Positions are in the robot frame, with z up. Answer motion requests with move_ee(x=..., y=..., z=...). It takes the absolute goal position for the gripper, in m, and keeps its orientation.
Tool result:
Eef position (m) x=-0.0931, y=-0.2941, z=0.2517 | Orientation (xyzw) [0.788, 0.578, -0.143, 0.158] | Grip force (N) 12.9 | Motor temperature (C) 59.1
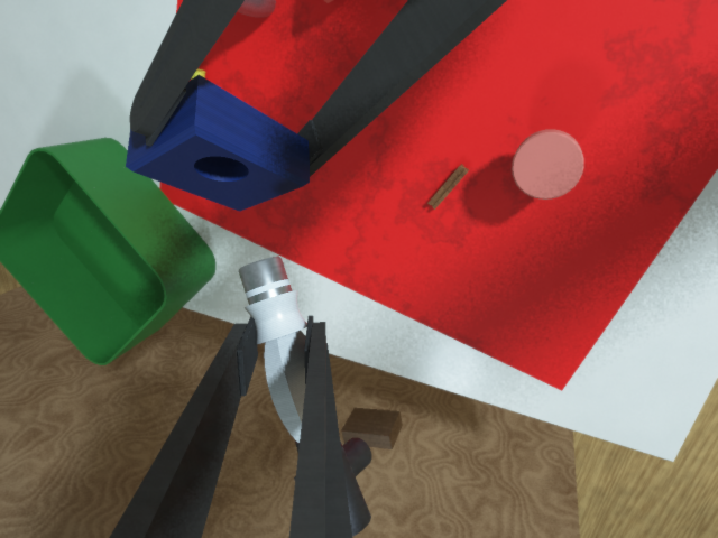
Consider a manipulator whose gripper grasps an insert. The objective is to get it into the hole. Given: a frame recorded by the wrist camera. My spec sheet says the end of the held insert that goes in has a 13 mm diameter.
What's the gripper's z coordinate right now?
0.2517 m
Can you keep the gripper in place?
move_ee(x=-0.0931, y=-0.2941, z=0.2517)
